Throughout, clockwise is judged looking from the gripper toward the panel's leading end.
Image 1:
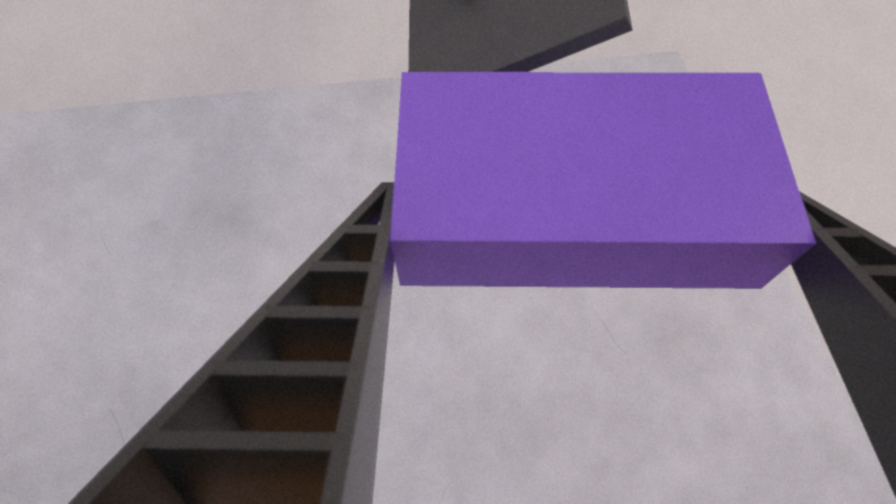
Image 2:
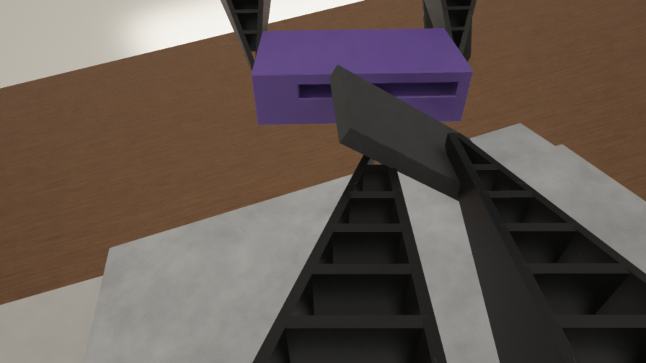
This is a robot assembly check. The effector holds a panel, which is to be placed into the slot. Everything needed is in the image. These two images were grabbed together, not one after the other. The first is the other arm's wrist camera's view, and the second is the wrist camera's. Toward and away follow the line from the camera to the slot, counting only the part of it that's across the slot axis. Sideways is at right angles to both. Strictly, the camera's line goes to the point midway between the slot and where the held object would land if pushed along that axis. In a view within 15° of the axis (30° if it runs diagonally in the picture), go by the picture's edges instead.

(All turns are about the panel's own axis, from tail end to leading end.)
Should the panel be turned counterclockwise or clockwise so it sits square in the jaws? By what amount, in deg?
counterclockwise, 31 degrees
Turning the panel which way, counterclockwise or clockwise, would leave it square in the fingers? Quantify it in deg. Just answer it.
counterclockwise, 31 degrees
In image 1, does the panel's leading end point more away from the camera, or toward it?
toward
